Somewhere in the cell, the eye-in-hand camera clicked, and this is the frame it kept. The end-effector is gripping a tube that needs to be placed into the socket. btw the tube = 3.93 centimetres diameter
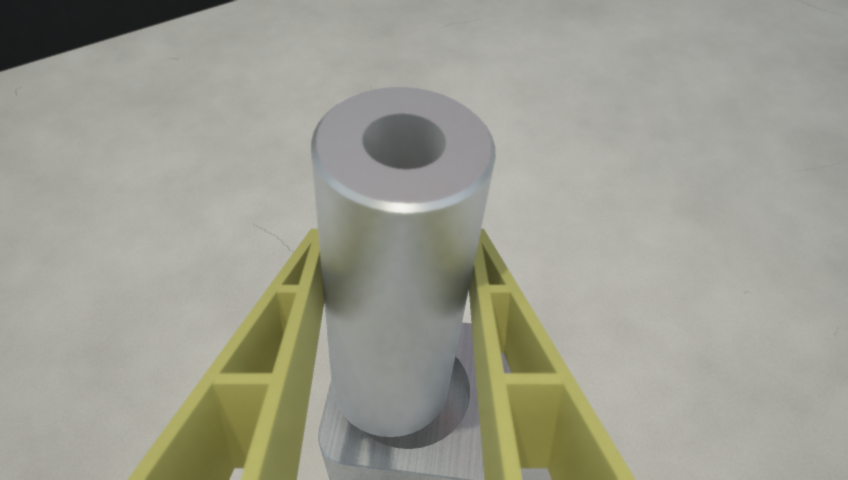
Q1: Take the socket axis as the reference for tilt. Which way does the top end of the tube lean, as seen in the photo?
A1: Right
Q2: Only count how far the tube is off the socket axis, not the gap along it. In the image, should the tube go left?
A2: No
